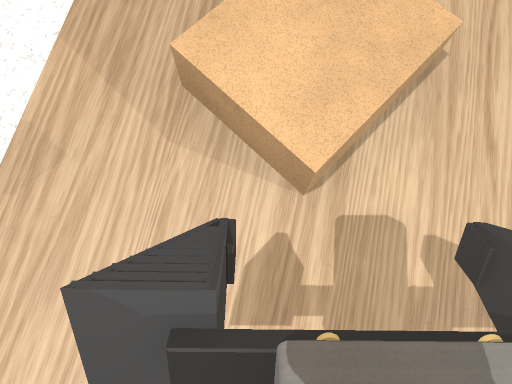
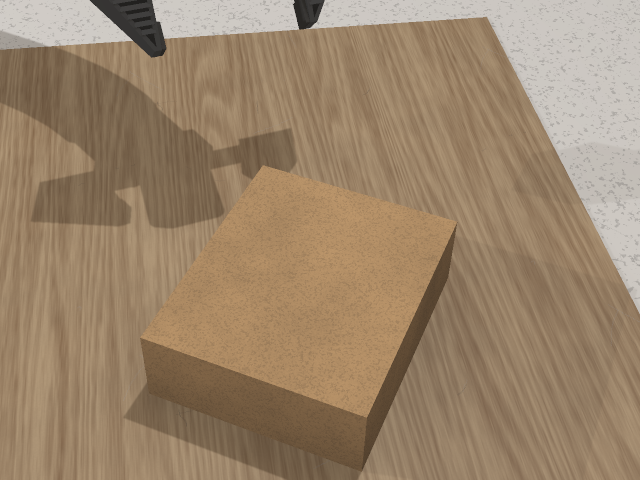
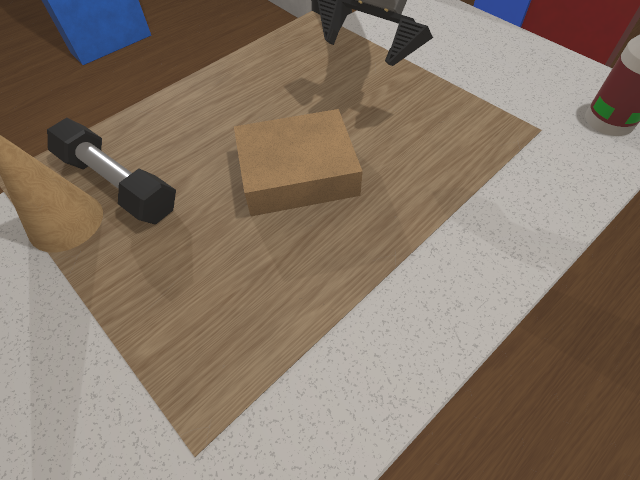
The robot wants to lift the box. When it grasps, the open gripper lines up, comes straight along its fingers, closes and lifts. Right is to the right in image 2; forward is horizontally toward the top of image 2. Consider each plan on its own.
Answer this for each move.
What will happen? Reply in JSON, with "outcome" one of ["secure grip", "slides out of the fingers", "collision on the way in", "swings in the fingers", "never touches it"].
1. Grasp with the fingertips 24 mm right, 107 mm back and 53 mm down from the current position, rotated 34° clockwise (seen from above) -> {"outcome": "collision on the way in"}
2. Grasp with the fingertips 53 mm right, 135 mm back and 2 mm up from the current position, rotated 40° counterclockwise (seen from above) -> {"outcome": "never touches it"}
